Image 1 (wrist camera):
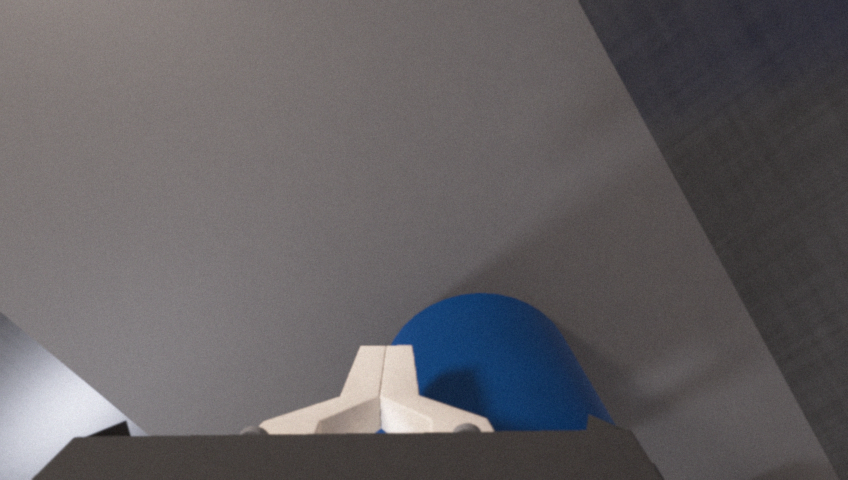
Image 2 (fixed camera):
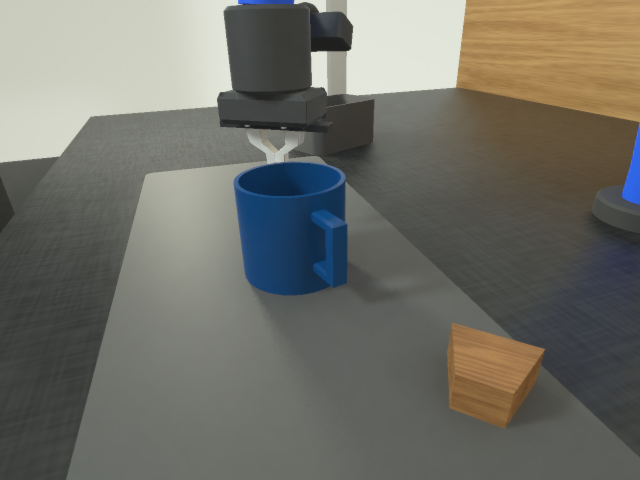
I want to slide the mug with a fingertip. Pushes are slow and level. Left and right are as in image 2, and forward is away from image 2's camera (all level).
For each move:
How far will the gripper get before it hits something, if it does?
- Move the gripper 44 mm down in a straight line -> About 28 mm
